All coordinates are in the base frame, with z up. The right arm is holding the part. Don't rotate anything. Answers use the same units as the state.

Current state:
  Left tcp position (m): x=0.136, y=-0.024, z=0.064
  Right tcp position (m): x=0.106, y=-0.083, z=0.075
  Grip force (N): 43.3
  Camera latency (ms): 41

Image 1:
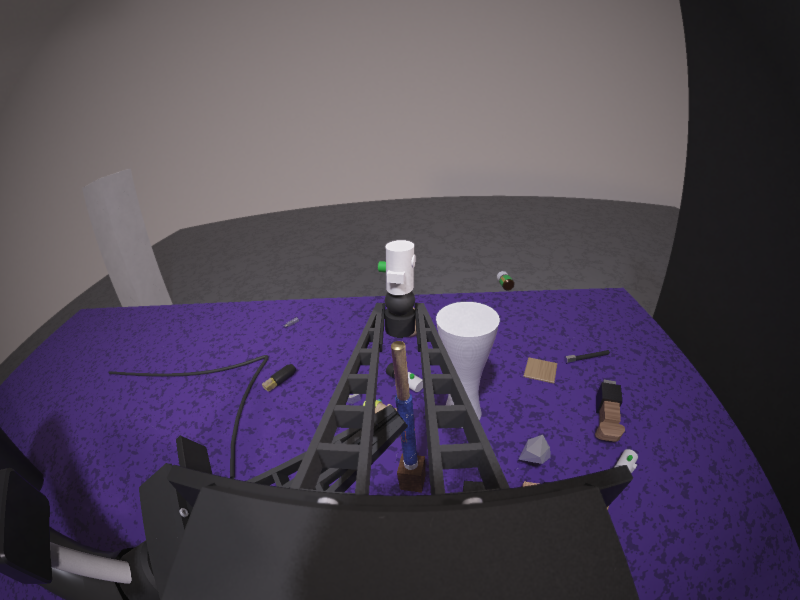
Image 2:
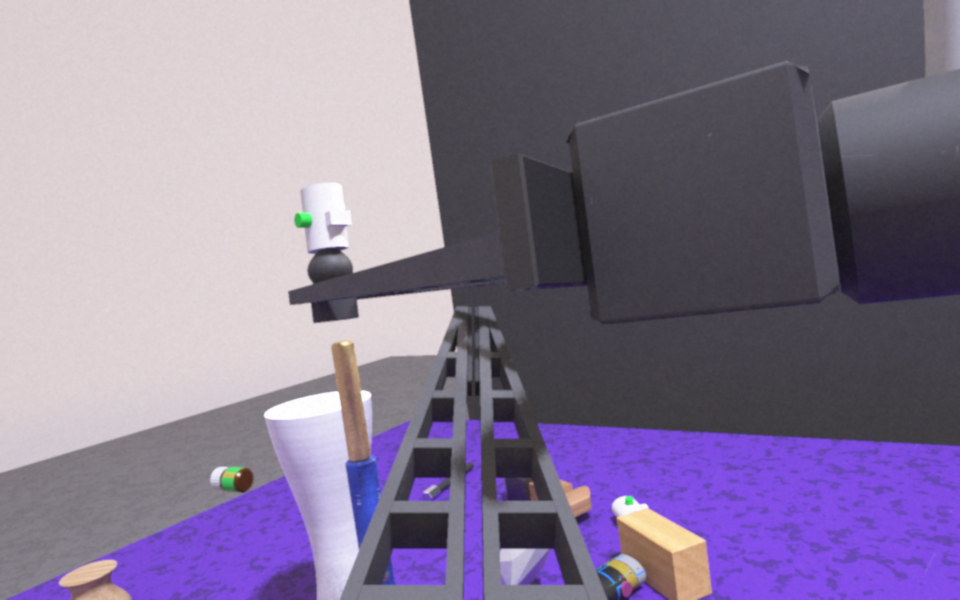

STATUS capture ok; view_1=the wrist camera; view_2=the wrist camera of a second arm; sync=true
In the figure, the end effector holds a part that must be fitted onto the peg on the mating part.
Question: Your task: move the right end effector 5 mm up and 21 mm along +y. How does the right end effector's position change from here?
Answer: x=0.000, y=0.021, z=0.005
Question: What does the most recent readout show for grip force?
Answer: 43.3 N
